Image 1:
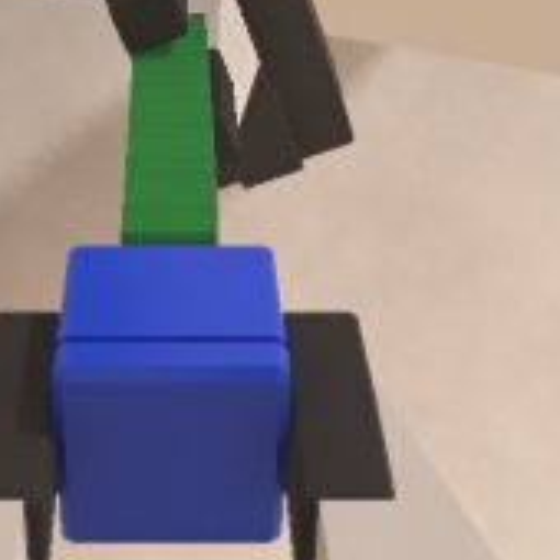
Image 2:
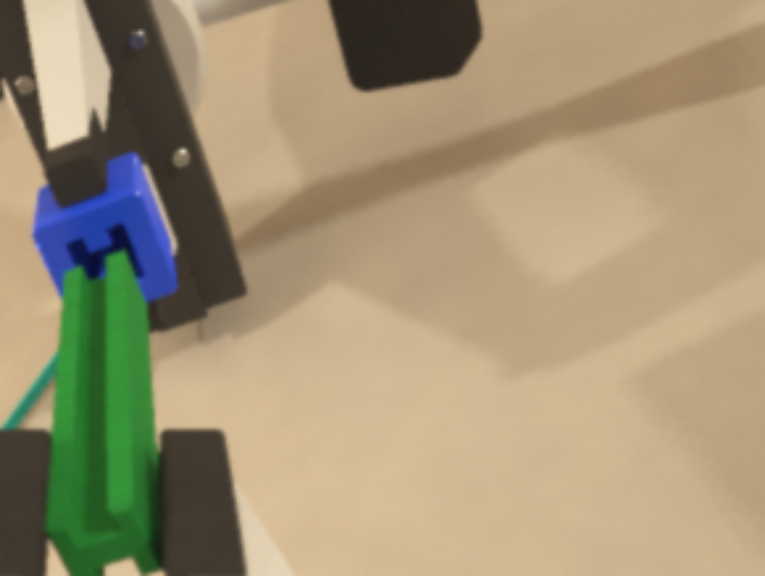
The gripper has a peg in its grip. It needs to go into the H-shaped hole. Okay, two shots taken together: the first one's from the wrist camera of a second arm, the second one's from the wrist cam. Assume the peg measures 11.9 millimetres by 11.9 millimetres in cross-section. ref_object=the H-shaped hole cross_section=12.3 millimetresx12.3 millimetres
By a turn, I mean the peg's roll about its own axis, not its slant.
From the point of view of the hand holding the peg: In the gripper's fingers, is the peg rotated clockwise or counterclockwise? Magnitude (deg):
Counterclockwise, 22°

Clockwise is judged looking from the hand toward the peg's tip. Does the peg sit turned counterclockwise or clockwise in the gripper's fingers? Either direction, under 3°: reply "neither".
Counterclockwise

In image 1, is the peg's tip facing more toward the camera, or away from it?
Toward
